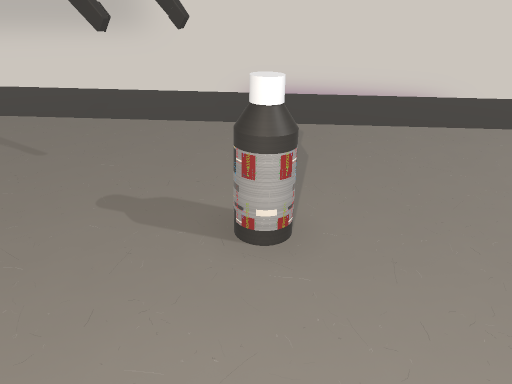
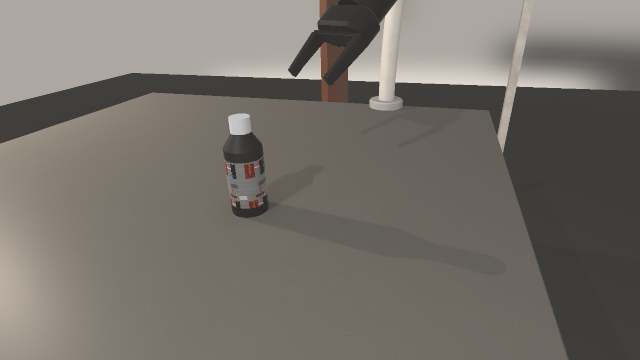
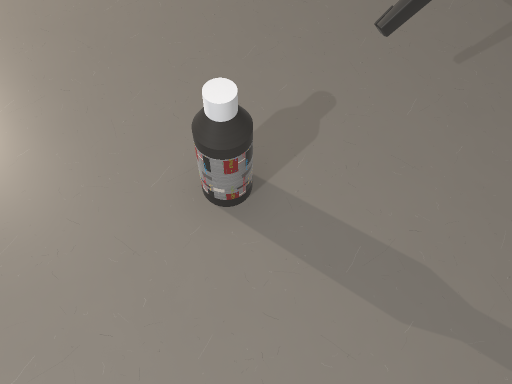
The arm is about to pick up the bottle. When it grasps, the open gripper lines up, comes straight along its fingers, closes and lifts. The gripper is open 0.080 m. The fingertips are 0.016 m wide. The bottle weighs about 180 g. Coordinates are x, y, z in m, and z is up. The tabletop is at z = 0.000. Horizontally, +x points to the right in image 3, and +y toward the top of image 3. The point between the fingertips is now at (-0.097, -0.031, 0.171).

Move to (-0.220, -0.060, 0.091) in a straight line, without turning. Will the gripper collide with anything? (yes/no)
yes
